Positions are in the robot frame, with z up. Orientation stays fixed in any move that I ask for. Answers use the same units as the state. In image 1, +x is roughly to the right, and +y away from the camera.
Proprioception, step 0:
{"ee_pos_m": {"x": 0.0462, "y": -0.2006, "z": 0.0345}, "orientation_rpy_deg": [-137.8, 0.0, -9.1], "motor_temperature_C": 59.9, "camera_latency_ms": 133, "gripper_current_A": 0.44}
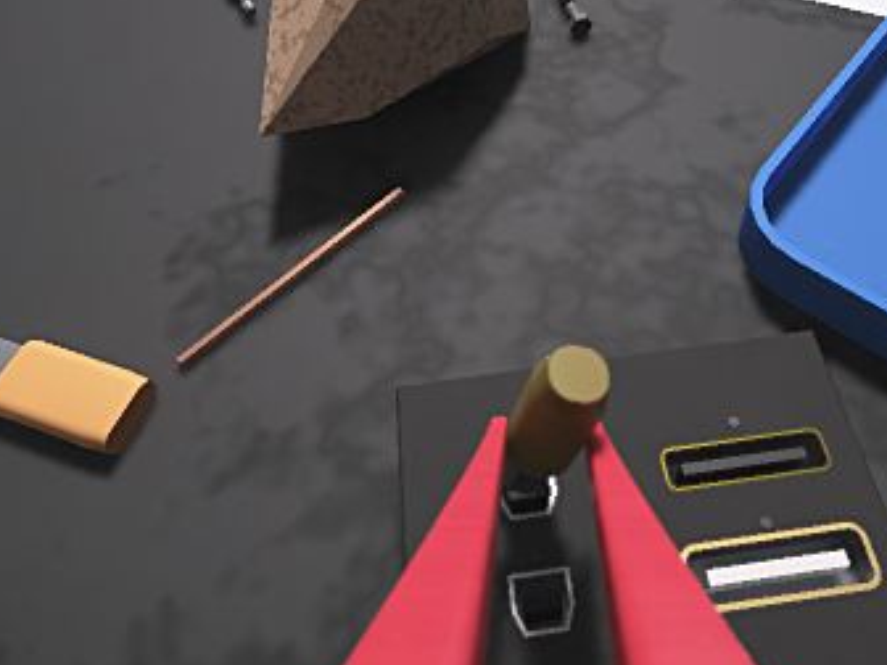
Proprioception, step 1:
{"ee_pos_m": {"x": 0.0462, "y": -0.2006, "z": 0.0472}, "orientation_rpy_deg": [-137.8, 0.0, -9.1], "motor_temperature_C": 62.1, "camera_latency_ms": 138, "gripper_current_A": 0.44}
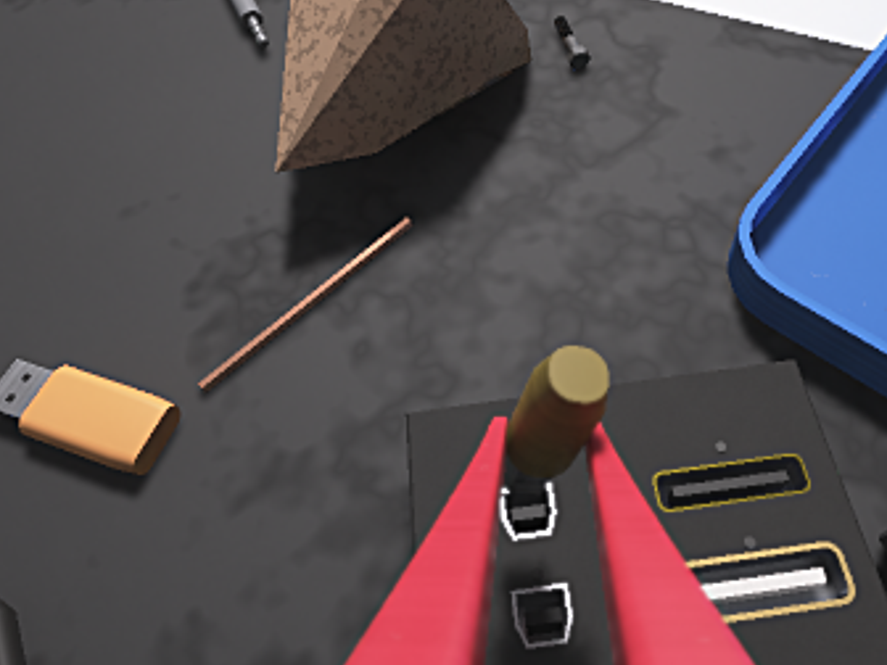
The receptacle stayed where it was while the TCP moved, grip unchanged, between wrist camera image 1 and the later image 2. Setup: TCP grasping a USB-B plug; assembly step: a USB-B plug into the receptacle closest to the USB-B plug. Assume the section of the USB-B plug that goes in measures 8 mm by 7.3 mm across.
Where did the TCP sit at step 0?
{"x": 0.0462, "y": -0.2006, "z": 0.0345}

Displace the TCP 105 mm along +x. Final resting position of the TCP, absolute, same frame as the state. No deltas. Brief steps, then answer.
Now at {"x": 0.0462, "y": -0.2006, "z": 0.0472}
Move by {"x": 0.1050, "y": 0.0000, "z": 0.0000}
x: 0.0462 + 0.1050 = 0.1512
y: -0.2006 + 0.0000 = -0.2006
z: 0.0472 + 0.0000 = 0.0472
Answer: {"x": 0.1512, "y": -0.2006, "z": 0.0472}

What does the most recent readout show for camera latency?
138 ms
